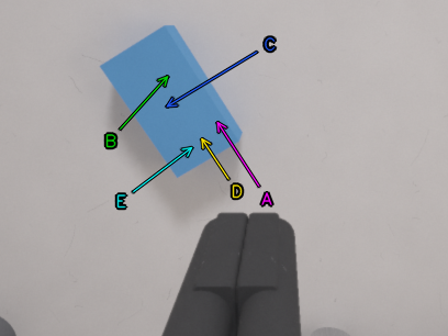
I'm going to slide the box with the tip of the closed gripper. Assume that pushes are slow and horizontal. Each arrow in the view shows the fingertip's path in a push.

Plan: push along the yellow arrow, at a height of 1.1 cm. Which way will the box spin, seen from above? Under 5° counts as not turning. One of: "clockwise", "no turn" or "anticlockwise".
no turn
